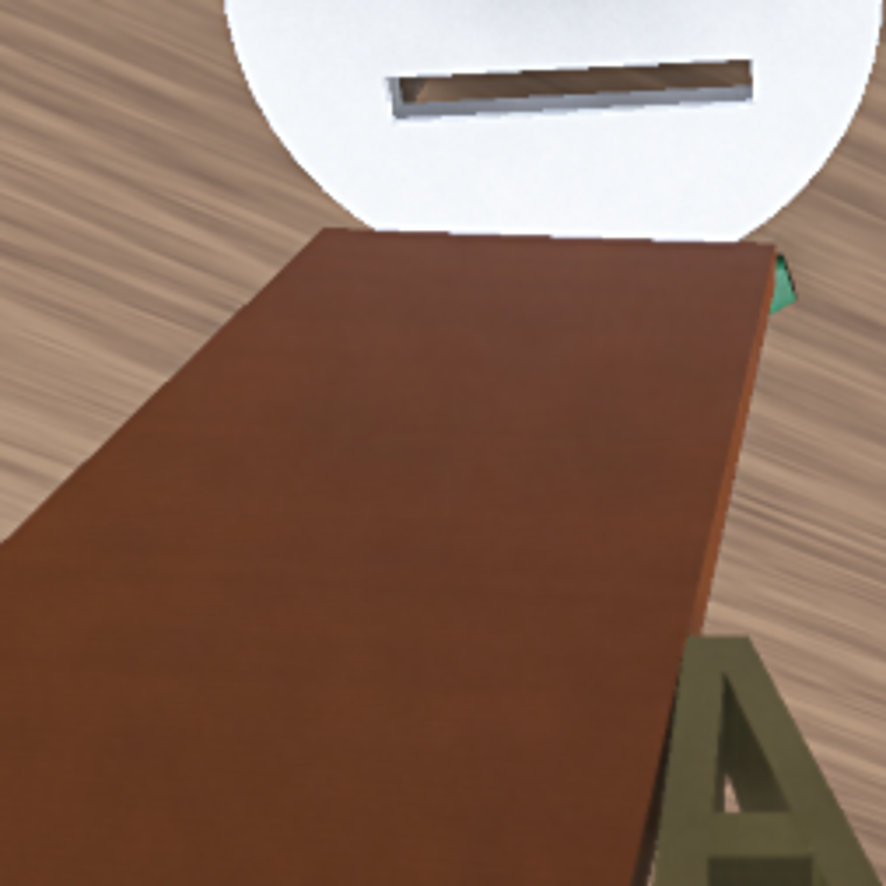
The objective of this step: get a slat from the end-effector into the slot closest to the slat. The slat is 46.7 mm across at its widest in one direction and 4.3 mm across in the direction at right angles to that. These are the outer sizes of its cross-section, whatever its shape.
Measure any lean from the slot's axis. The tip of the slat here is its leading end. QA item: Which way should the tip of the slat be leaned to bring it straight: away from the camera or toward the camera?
The tip should be leaned 2.2° toward the camera.

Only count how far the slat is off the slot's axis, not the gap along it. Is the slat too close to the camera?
Yes.

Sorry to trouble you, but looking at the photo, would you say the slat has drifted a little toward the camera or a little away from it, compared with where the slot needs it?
toward

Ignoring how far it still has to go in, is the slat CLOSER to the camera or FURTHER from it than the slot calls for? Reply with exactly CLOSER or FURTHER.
CLOSER

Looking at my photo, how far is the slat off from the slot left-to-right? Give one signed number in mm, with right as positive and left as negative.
+2.2 mm

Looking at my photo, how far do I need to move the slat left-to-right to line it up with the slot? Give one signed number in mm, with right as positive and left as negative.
-2.2 mm

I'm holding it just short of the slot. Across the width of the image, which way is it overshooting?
To the right.

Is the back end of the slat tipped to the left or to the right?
left

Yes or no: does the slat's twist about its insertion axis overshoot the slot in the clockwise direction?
Yes

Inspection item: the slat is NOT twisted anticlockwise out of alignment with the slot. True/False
True
